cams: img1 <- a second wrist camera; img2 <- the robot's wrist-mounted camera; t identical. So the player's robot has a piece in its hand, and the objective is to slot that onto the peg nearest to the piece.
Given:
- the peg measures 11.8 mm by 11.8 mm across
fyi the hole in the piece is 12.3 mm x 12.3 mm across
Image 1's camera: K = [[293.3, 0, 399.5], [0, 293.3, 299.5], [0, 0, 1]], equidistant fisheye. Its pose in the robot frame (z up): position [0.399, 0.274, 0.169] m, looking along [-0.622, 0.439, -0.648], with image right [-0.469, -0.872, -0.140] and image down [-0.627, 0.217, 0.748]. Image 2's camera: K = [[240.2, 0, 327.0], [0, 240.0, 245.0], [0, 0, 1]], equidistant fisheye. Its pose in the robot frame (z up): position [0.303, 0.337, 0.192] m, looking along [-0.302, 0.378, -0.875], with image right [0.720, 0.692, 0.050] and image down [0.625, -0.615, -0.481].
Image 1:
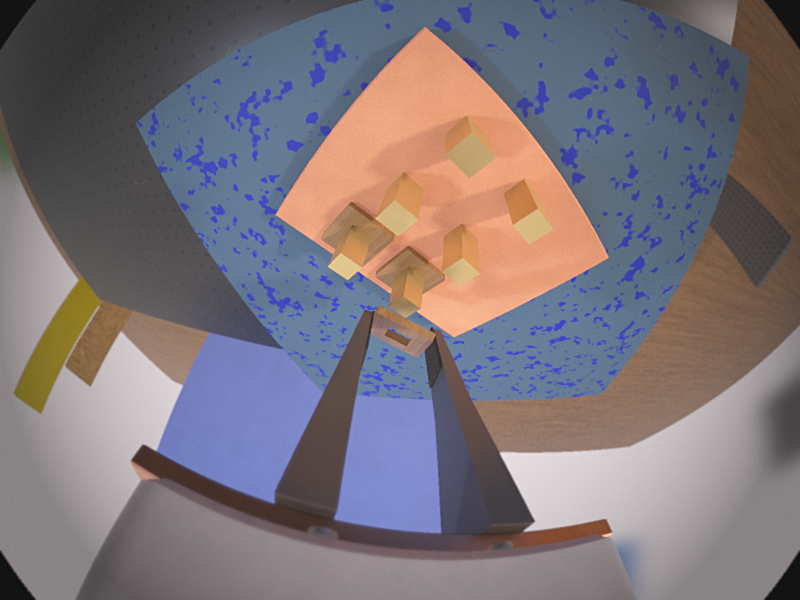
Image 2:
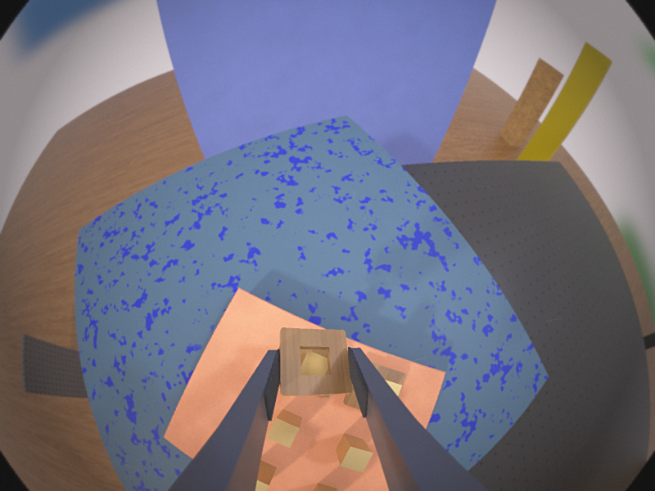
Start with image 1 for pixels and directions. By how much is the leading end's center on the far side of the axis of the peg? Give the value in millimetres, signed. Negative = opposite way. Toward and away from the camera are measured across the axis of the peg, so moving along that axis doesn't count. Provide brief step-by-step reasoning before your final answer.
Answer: Leading end at (401, 329), peg at (404, 307)
Gap along the axis ≈ 12.7 mm
Pushed straight on, it lands at (404, 309)
Its miss has a component of 1.8 px to the far side
Scale that way ≈ 1.24 px/mm
Offset = 1.8 / 1.24 = 1.5 mm
=> 1.5

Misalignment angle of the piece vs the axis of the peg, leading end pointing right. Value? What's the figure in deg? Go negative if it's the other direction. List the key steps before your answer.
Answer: Leading end at (401, 329)
10 mm back along its center line: (392, 347)
If it were straight, that would be at (398, 347)
The difference has a component of 5.7 px left
At about 2.15 px/mm, that's 5.7 / 2.15 = 2.7 mm
Its back end leans asin(2.7 / 10) = 16° that way, so its leading end points right
=> 16

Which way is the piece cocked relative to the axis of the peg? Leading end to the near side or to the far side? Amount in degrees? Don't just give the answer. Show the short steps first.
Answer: If it were straight, the piece would be seen about 55° from end-on
It's seen about 67° from end-on
Its back end leans 67 - 55 = 12° to the far side, so its leading end points to the near side
=> 12° to the near side

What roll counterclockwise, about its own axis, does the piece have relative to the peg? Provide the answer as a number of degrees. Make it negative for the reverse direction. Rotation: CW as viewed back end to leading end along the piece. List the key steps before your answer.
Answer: Across its leading end, its midline runs from (375, 316) to (427, 343)
Matched to the peg, that would run from (379, 312) to (421, 345)
So it's rolled about 26° counterclockwise
=> 26
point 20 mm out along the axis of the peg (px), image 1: (398, 340)
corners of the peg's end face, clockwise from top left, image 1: (388, 306), (403, 296), (420, 308), (405, 317)
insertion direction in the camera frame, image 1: [0.14, -0.75, 0.65]
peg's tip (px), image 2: (315, 366)
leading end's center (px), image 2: (313, 363)
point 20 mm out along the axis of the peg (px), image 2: (315, 366)
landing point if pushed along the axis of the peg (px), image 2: (313, 363)
